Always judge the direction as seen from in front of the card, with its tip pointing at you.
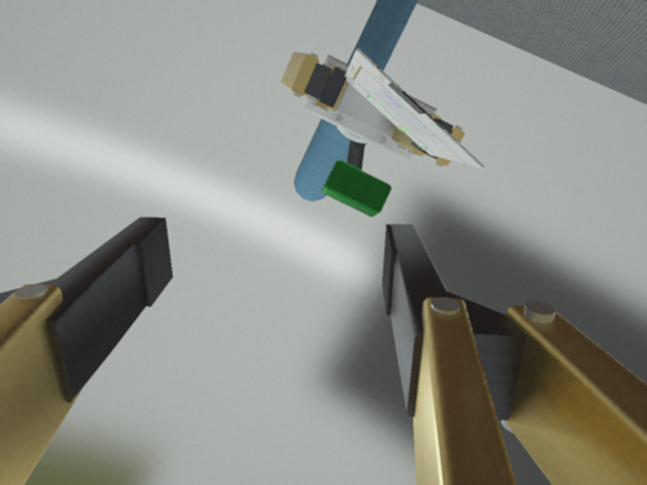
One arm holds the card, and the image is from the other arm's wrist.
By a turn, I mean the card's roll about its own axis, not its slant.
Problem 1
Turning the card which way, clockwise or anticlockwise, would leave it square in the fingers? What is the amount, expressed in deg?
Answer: Anticlockwise, 16°
